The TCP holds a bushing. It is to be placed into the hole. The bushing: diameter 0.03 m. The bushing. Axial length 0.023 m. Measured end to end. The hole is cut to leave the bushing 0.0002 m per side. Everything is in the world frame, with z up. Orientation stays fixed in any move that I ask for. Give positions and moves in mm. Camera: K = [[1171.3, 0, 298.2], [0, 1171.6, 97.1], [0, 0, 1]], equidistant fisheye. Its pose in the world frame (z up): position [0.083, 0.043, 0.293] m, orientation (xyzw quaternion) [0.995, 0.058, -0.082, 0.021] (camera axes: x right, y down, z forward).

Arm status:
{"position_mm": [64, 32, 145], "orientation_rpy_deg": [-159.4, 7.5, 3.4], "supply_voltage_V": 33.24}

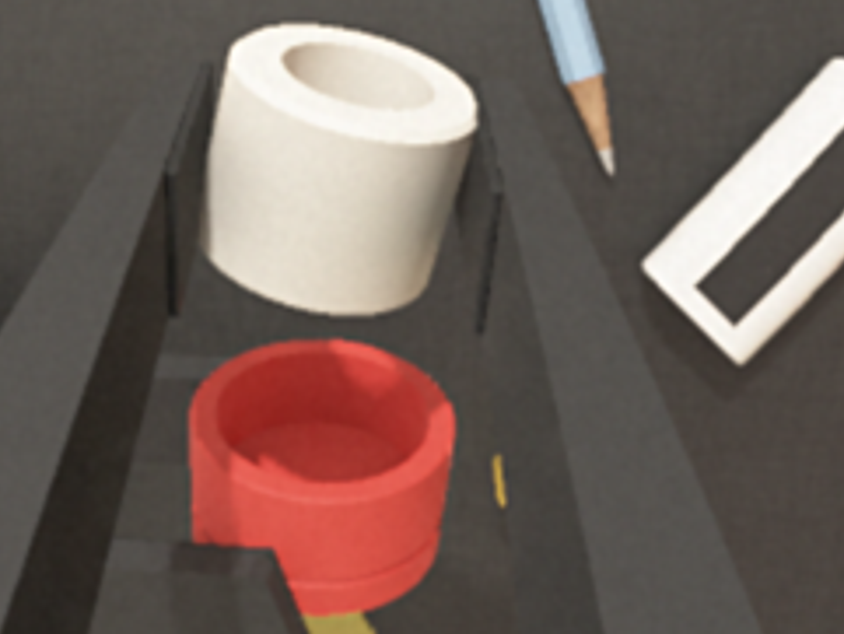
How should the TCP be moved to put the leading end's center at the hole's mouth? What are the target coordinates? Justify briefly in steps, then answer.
Now at [64, 32, 145]
Move by [2, -27, -15]
x: 64 + 2 = 66
y: 32 - 27 = 5
z: 145 - 15 = 130
=> [66, 5, 130]

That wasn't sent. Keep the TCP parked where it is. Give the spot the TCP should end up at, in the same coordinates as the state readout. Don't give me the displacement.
[64, 32, 145]

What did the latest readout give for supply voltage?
33.24 V
